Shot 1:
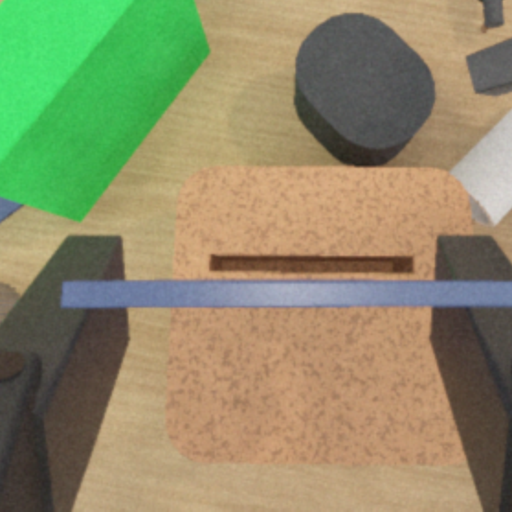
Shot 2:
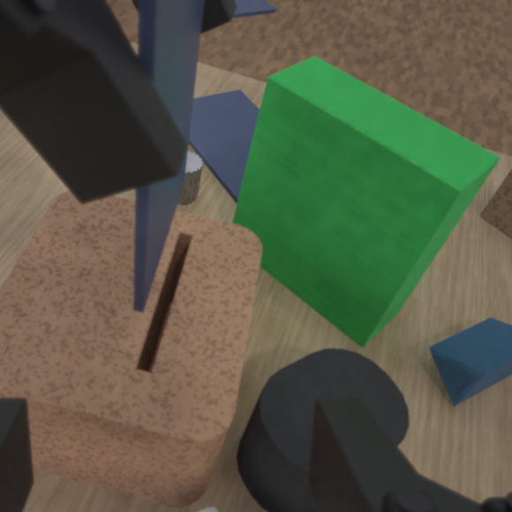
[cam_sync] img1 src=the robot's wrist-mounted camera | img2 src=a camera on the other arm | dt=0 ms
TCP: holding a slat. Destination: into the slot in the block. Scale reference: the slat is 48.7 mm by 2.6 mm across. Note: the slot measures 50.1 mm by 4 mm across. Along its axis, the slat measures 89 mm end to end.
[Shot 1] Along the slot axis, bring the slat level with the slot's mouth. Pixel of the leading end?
[267, 285]
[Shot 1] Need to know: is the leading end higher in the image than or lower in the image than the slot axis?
lower
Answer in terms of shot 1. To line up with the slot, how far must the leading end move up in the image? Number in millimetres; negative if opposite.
+5
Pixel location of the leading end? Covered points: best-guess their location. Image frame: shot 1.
[266, 285]
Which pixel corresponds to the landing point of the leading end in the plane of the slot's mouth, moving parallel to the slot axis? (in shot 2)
[158, 262]
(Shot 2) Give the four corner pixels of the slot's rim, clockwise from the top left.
[180, 231], [192, 234], [151, 371], [135, 367]
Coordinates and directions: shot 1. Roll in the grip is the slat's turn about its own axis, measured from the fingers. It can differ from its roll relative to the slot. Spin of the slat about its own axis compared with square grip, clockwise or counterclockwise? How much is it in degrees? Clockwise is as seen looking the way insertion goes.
0.0°
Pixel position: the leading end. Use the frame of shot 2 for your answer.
[161, 241]
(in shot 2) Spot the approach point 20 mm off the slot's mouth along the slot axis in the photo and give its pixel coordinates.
[174, 244]
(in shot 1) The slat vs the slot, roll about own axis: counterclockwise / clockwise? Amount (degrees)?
0.5° counterclockwise
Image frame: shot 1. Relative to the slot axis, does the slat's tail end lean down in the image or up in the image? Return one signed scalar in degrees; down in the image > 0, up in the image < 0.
+1.0
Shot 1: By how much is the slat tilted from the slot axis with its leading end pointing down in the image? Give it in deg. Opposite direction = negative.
-1.0
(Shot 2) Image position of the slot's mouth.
[167, 293]
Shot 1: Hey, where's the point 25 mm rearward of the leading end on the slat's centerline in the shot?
[270, 286]
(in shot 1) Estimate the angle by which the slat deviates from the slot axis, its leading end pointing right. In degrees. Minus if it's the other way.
-3.4
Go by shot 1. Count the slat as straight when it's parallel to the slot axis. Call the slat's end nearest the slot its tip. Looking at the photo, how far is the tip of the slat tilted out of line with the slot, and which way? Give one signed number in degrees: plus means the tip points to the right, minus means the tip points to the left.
-3.4°
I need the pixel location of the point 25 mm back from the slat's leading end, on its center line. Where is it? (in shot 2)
[166, 174]
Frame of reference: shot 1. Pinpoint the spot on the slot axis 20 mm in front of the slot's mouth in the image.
[315, 260]
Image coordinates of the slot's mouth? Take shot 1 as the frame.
[311, 263]
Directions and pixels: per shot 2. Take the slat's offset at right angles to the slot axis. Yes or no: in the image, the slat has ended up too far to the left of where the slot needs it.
Yes
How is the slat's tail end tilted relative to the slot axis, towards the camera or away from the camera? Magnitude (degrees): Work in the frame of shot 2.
3.3° towards
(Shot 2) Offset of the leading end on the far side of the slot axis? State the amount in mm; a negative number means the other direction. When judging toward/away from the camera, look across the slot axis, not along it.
+11
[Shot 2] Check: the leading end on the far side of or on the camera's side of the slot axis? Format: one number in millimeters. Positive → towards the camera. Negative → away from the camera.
-11
